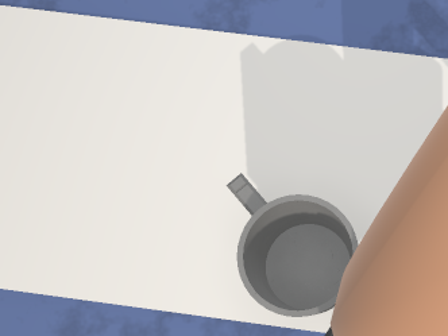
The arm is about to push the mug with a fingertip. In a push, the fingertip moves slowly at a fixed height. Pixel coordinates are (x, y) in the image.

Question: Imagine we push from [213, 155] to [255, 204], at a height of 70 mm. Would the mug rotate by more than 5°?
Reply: No.
